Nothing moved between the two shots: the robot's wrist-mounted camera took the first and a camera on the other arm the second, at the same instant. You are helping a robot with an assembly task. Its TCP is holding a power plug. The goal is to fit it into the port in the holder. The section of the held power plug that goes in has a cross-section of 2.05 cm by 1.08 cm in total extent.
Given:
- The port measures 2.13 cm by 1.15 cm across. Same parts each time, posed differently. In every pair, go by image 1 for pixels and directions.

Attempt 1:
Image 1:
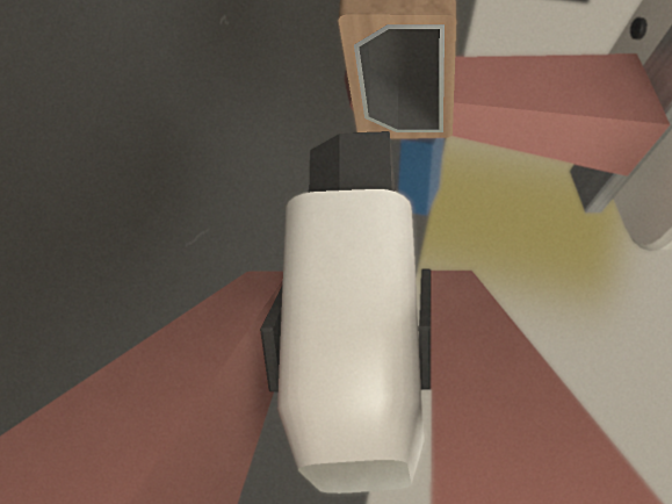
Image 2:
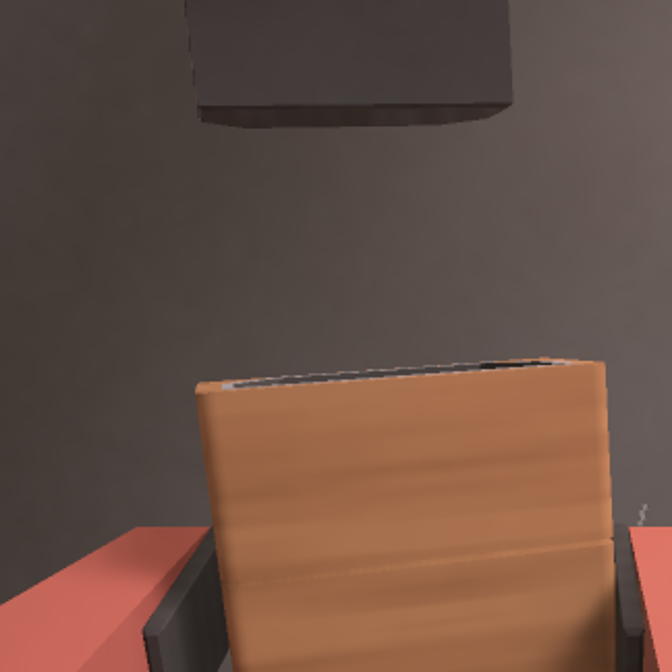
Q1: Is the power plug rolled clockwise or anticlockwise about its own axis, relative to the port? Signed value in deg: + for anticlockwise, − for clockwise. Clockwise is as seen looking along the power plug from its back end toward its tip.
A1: 0
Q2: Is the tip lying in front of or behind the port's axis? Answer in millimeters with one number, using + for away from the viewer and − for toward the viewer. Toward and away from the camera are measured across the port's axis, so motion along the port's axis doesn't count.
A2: 0.9
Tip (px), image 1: (356,178)
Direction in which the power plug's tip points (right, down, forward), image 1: [-0.07, -0.91, 0.40]
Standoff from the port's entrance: 17.2 mm

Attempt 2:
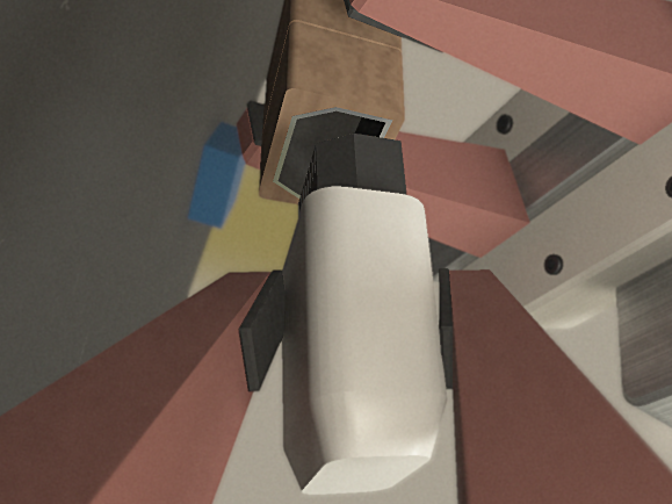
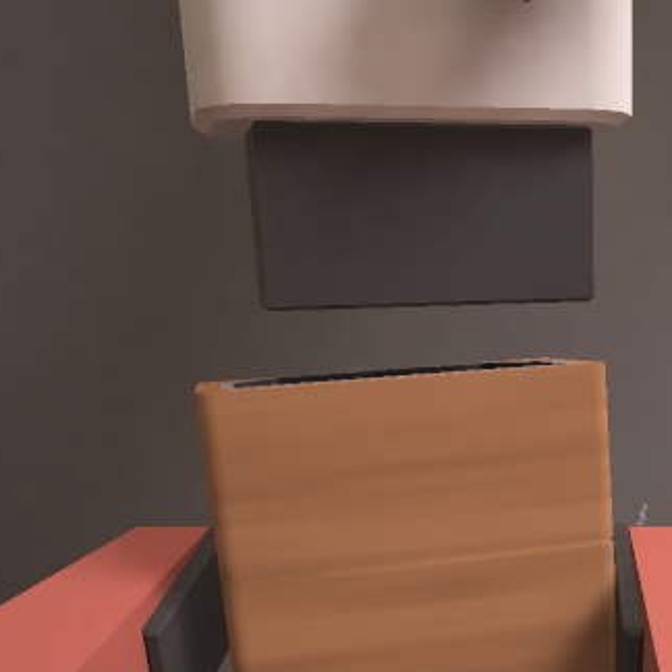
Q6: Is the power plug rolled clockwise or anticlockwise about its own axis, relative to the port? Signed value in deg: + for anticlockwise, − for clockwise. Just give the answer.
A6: 2
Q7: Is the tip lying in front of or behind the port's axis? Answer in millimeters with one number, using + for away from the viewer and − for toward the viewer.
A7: -1.4
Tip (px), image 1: (343,179)
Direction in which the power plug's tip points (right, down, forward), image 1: [-0.12, -0.91, 0.41]
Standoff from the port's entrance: 4.4 mm

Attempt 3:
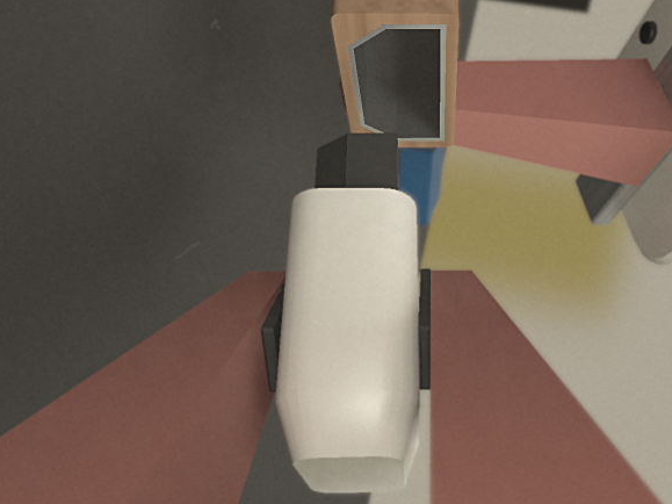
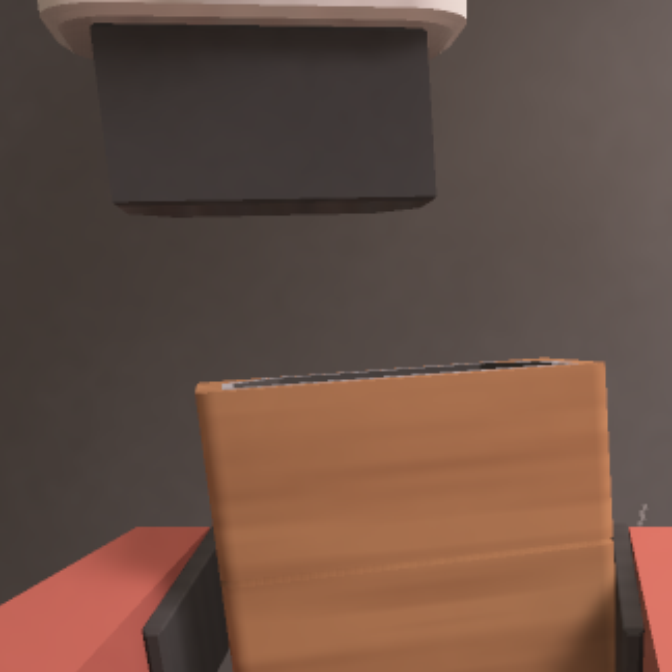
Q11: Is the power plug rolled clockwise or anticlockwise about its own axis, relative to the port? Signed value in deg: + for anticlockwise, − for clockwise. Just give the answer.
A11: -2
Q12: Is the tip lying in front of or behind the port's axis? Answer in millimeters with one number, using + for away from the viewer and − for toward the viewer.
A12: 6.6
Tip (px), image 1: (361,180)
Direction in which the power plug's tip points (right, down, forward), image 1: [-0.04, -0.90, 0.43]
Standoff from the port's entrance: 11.3 mm
